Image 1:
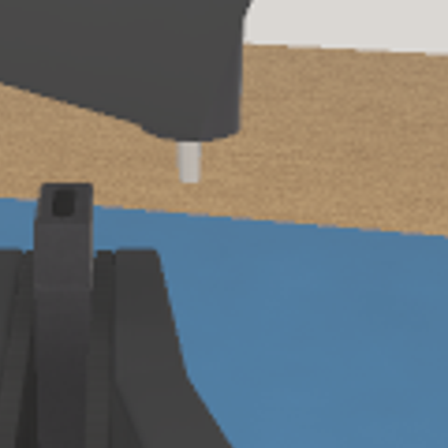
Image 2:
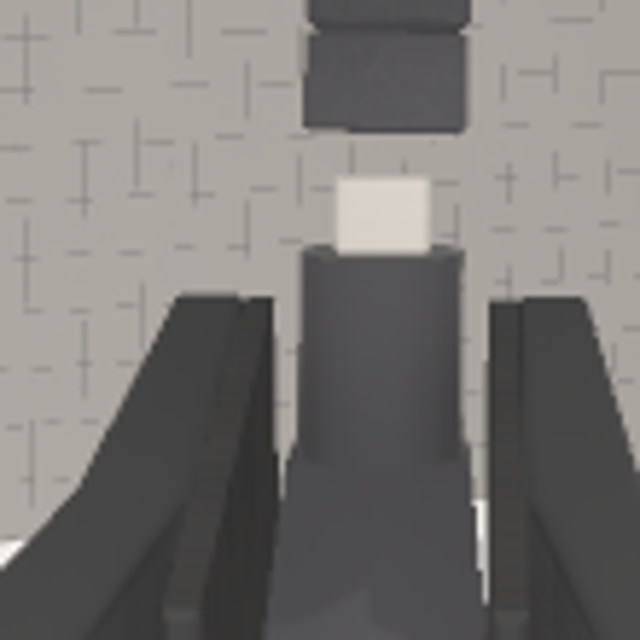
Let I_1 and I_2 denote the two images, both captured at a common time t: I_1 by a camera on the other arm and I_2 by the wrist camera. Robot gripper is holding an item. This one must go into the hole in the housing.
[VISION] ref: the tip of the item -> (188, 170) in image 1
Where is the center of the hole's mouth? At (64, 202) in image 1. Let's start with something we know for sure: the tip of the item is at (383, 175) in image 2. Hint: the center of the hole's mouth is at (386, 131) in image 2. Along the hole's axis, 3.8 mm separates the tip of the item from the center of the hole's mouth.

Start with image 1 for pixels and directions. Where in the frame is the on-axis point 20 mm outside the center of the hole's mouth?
(60, 9)

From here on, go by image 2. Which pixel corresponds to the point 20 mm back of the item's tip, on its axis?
(379, 464)

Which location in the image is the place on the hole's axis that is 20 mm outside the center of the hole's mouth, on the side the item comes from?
(378, 450)

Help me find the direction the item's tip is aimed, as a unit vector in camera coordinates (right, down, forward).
[0.01, -1.00, 0.05]

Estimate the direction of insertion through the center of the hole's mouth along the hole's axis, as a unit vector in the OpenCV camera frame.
[0.02, -1.00, 0.06]

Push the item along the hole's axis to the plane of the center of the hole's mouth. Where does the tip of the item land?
(384, 122)

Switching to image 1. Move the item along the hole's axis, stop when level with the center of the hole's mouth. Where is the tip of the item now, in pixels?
(187, 205)

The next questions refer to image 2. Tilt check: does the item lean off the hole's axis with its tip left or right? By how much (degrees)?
1 degree left

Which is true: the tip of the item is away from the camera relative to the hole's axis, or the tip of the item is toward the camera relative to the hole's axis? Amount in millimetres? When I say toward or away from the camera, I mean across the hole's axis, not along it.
12.4 mm away

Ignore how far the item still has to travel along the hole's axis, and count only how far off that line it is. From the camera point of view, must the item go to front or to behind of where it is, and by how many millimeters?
To front, 12.4 mm
